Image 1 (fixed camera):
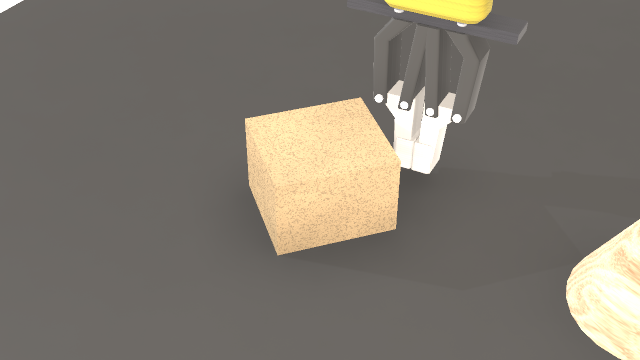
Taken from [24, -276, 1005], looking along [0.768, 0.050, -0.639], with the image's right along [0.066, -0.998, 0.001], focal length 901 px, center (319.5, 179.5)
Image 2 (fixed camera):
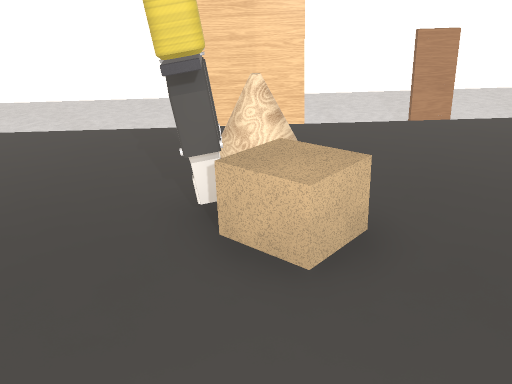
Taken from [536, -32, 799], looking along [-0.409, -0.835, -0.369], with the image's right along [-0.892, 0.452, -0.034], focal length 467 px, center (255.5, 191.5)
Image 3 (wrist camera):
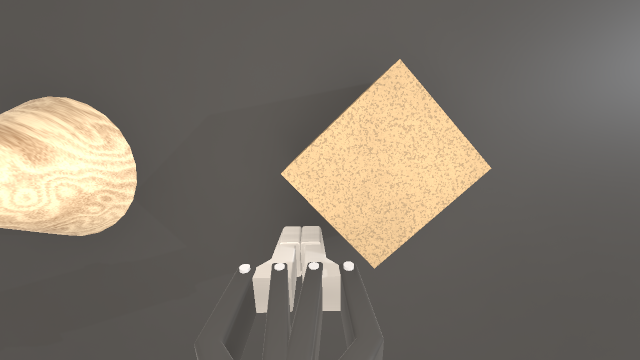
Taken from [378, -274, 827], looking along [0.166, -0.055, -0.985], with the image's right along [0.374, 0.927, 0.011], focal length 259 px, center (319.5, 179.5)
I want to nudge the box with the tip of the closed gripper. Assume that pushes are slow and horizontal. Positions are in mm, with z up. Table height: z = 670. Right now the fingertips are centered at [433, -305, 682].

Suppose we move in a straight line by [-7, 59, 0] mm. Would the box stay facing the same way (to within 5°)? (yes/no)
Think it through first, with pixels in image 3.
The push goes from [302, 242] to [391, 194].
In image 3, it goes mostly right.
The center of mass is at [374, 164]. Projected to the push's height, it's at [369, 162].
The push's line passes below the center of mass.
Pushing right, below the center of mass, turns it counterclockwise.
Answer: no
